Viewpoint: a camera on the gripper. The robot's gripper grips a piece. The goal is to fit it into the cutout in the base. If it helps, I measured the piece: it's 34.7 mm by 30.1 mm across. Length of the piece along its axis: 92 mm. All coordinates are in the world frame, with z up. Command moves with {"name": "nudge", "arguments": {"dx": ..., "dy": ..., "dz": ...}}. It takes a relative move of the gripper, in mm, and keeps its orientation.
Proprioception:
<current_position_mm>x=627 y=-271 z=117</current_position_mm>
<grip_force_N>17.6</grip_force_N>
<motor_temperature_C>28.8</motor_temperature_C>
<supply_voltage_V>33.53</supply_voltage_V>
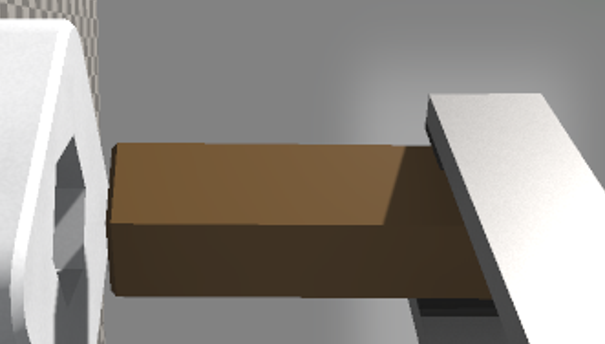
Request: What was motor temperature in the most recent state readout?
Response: 28.8 C
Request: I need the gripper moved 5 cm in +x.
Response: {"name": "nudge", "arguments": {"dx": 50, "dy": 0, "dz": 0}}
